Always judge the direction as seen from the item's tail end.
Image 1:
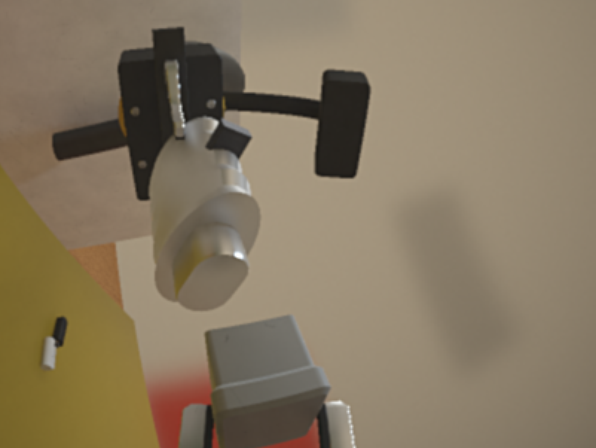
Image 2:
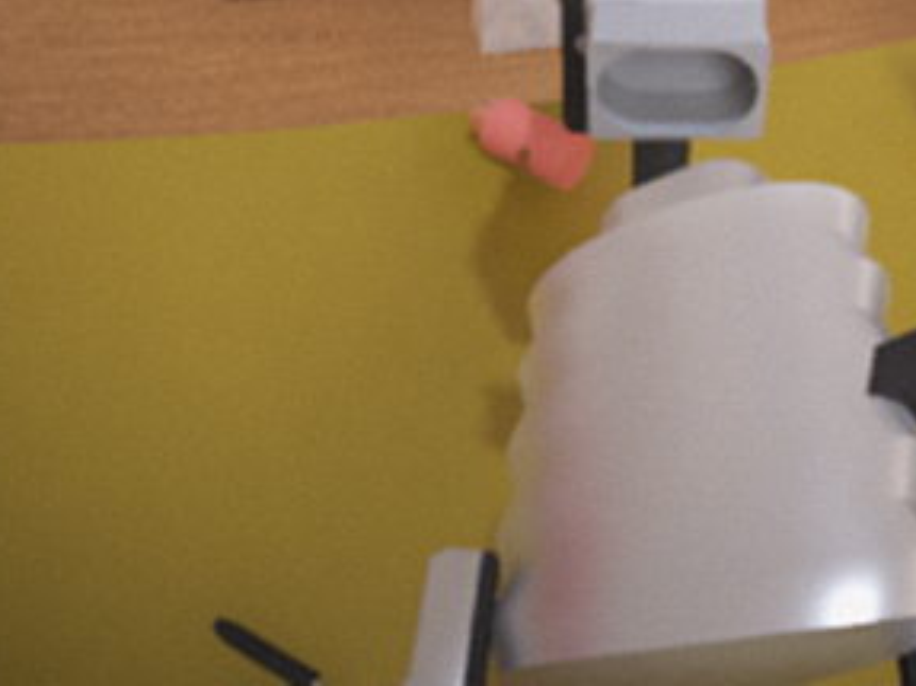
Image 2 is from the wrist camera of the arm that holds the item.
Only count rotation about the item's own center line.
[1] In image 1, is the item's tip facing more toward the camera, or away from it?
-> toward
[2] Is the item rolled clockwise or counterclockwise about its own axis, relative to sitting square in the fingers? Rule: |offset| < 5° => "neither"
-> counterclockwise
